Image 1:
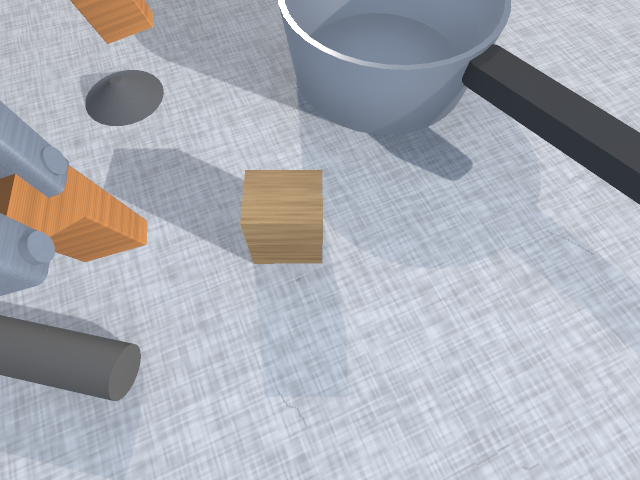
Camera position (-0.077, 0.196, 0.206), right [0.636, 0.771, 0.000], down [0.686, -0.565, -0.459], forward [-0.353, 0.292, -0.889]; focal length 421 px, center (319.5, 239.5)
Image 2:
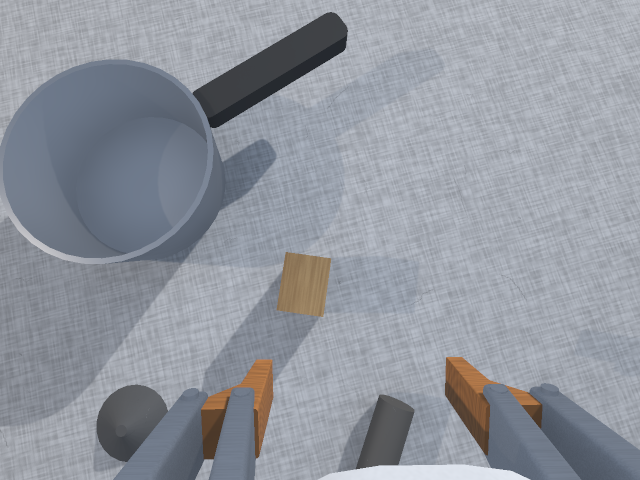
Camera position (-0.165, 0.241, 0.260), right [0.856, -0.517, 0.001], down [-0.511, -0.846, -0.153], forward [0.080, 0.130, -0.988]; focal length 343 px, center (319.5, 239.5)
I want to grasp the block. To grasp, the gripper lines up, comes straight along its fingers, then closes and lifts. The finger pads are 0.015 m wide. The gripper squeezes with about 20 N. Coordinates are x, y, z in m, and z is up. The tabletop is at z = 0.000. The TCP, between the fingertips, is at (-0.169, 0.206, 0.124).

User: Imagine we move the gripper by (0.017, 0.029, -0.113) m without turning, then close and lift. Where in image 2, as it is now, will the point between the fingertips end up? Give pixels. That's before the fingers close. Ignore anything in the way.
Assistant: (339, 290)

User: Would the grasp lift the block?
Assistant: No

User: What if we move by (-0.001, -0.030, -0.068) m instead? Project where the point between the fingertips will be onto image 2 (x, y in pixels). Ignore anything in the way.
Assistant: (373, 397)

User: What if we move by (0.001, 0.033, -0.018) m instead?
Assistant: (316, 298)

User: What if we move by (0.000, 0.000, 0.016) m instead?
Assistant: (364, 389)

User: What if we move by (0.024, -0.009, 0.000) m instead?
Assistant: (426, 363)

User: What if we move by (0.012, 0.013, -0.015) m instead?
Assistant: (363, 326)

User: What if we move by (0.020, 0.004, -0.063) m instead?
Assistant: (373, 324)
